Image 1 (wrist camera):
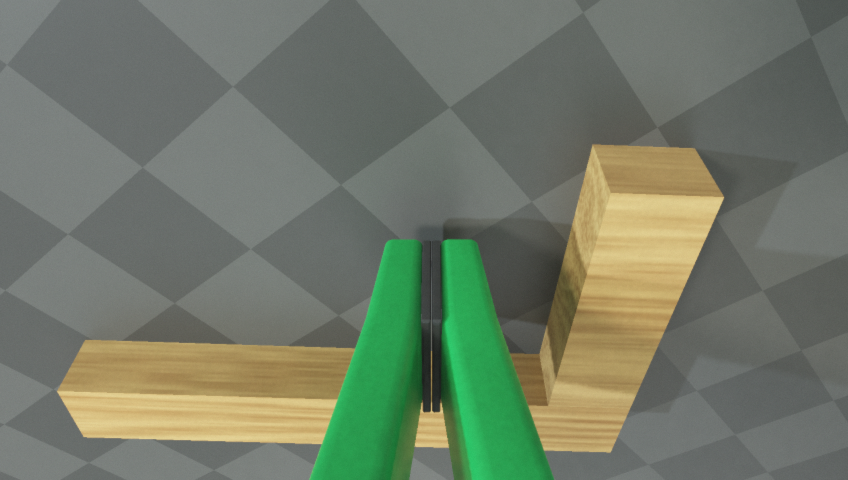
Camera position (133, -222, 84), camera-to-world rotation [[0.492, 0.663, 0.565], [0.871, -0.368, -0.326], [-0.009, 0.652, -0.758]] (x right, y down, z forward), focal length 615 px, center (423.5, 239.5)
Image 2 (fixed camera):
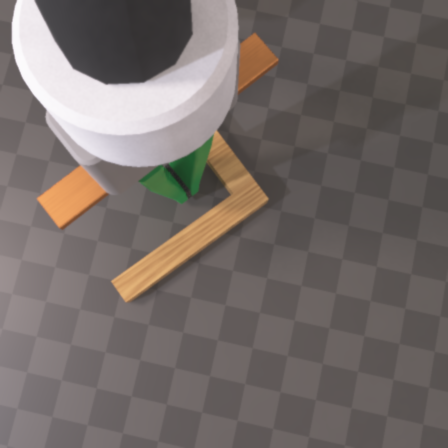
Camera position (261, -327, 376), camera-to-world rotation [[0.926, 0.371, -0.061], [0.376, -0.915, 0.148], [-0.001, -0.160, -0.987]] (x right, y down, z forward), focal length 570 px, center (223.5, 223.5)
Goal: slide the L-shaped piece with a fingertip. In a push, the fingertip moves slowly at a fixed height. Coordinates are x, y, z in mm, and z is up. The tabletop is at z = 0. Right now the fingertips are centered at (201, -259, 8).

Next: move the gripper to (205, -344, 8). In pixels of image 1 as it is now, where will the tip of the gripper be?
(108, 430)

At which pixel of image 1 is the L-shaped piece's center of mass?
(424, 367)

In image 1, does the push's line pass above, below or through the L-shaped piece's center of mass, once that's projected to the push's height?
Above it

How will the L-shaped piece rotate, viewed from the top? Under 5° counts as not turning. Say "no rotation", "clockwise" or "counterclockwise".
counterclockwise
